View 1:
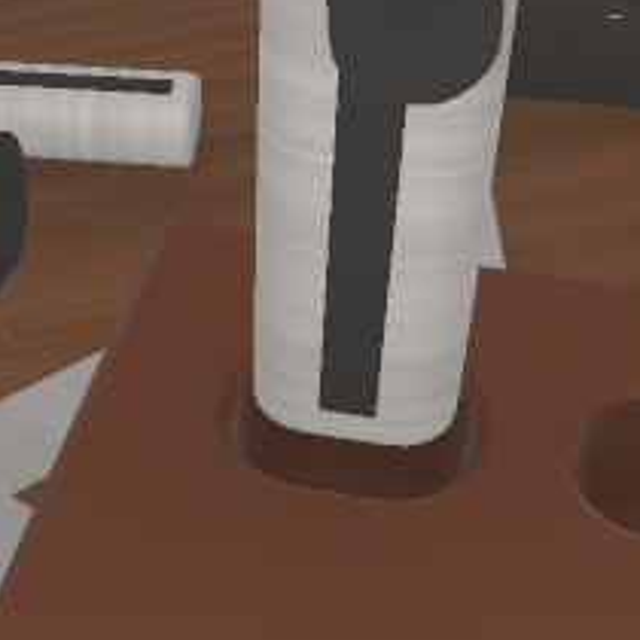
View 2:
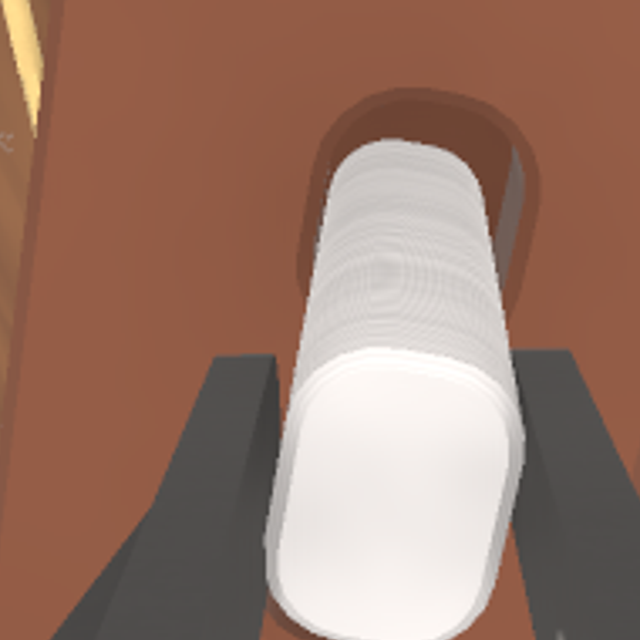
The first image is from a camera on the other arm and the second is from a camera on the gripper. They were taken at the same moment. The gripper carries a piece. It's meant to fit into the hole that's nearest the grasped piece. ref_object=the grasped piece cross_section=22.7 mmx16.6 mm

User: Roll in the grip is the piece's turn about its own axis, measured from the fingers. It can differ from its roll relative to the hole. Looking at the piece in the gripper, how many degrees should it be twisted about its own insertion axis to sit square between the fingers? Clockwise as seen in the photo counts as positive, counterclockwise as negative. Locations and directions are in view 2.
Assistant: -12°
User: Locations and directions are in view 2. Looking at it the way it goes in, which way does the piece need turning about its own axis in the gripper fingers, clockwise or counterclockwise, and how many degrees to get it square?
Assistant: 12° counterclockwise
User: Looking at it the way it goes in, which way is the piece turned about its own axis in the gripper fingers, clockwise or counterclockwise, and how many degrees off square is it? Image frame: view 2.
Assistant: 12° clockwise
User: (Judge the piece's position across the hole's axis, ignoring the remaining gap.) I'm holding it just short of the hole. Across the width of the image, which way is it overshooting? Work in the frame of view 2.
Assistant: To the left.
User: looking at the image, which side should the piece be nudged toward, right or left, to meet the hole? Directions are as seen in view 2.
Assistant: right
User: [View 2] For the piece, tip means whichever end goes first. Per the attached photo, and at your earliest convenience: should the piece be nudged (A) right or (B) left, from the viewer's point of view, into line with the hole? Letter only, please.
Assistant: A
